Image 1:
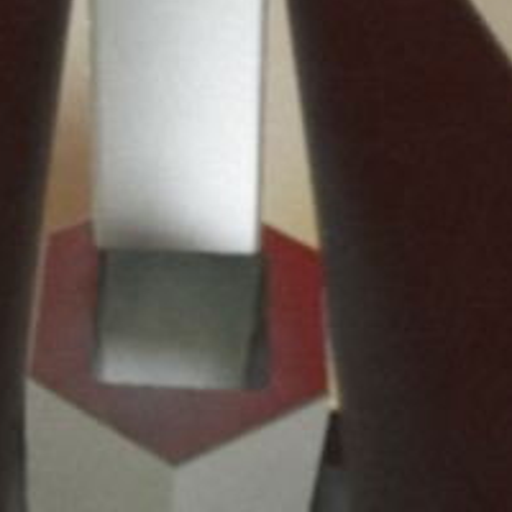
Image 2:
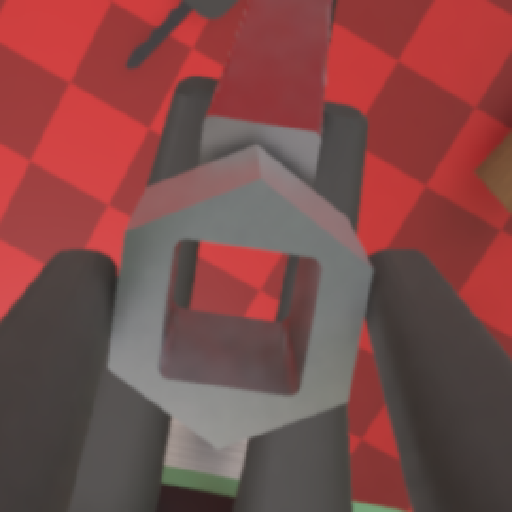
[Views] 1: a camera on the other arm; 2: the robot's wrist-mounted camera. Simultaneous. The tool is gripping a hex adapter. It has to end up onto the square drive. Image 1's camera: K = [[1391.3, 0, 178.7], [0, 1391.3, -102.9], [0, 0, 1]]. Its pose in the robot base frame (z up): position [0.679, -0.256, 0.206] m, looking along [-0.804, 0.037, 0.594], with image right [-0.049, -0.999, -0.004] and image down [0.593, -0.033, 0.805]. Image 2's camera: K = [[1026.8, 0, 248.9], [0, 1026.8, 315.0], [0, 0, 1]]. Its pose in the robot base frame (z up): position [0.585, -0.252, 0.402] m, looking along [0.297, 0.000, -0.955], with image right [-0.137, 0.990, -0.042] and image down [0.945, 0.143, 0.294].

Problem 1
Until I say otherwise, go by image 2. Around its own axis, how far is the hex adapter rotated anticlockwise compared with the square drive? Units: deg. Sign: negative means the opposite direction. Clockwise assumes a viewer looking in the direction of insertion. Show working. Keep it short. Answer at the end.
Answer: Across its leading end, its midline runs from [139, 243] to [336, 273]
Matched to the square drive, that would run from [139, 245] to [337, 272]
So it's rolled about 1° clockwise
Answer: -1
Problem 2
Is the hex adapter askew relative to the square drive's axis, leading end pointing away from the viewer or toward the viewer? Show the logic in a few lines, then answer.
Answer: If it were straight, the hex adapter would be seen about 28° from end-on
It's seen about 14° from end-on
Its back end leans 28 - 14 = 14° toward the viewer, so its leading end points away from the viewer
Answer: away
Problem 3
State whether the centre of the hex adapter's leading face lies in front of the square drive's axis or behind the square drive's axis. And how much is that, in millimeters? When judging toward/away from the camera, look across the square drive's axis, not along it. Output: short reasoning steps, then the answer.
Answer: Image 2: leading end at [238, 258], square drive at [255, 178]
Image 1: leading end at [181, 308], square drive at [179, 200]
Let g be the gap along the axis, d the offset away from image 2's camera, and s the offset to the right in image 2
s ≈ 0.0 mm
In image 2 it looks 9.0 mm out along the axis: 0.4 g + 0.92 d = 9.0
In image 1 it looks 7.9 mm out along the axis: 0.82 g + 0.57 d + 0.01 s = 7.9
Solving: g = 4.1 mm, d = 8.0 mm
Answer: 8.0 mm behind
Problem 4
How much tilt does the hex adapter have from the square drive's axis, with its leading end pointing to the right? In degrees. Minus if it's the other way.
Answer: -3
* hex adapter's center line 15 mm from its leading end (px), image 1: [171, 422]
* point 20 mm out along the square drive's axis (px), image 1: [179, 399]
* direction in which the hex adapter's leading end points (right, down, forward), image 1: [0.05, -0.79, -0.61]
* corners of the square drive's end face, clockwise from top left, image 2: [204, 114], [322, 133], [303, 238], [192, 221]
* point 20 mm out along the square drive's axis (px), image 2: [237, 263]
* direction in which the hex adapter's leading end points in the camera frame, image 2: [-0.01, -0.29, 0.96]
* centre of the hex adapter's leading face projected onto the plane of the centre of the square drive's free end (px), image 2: [242, 242]
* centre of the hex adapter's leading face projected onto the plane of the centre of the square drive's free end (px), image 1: [181, 264]
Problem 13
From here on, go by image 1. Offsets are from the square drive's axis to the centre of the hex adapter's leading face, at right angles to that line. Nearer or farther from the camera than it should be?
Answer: nearer
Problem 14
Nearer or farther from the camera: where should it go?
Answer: farther
